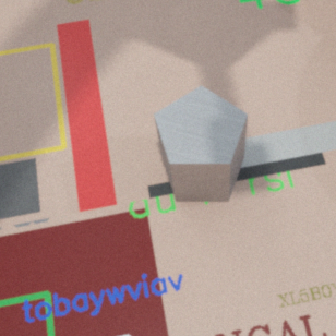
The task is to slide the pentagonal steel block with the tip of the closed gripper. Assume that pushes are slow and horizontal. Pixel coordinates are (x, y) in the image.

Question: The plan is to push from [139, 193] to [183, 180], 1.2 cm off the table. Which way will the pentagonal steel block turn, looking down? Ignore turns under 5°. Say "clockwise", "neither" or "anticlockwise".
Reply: anticlockwise
